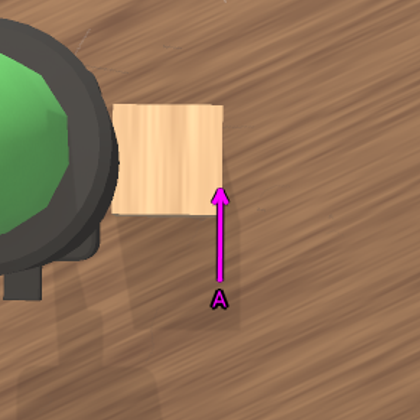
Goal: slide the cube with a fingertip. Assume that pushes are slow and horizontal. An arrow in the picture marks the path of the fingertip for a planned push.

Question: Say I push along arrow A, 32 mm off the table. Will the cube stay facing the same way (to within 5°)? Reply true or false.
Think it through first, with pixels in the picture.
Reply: The push goes from [220, 279] to [220, 190].
In the picture, it goes mostly up.
The center of mass is at [166, 163].
The push's line passes right of the center of mass.
Pushing up, right of the center of mass, turns it counterclockwise.
Answer: false
